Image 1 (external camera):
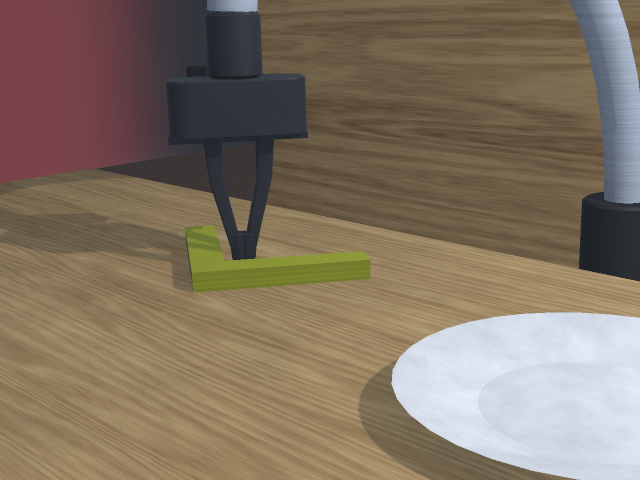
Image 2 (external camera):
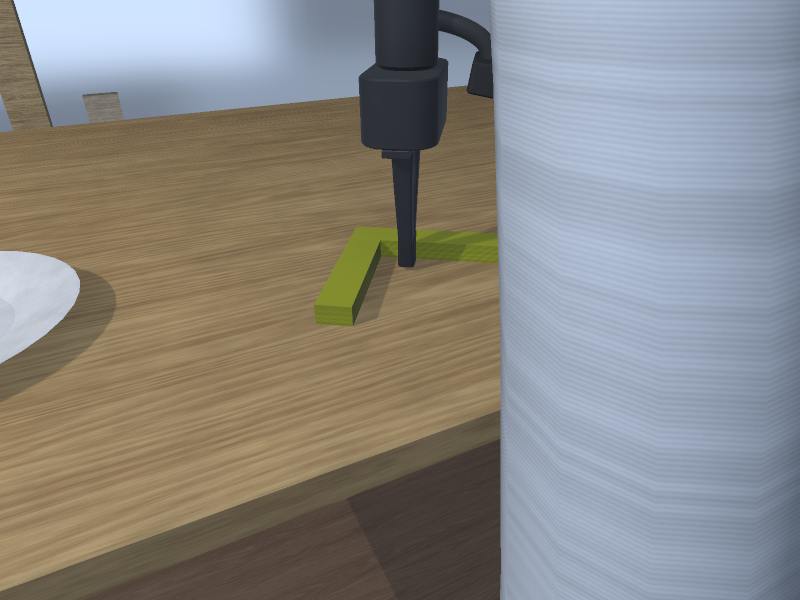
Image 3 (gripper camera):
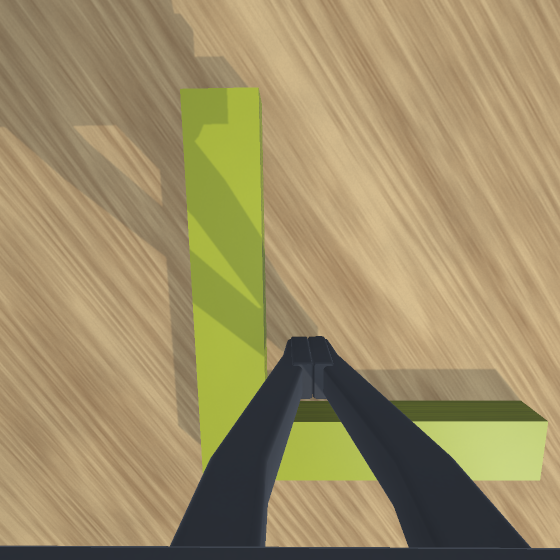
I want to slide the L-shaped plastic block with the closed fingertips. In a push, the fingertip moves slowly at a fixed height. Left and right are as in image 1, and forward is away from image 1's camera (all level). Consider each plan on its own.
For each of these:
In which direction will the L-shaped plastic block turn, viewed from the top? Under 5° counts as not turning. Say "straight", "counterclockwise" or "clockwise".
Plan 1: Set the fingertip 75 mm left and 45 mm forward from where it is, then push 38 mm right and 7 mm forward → clockwise
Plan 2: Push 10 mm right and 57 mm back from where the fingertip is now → straight
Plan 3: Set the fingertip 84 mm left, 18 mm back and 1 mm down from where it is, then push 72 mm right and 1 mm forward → counterclockwise
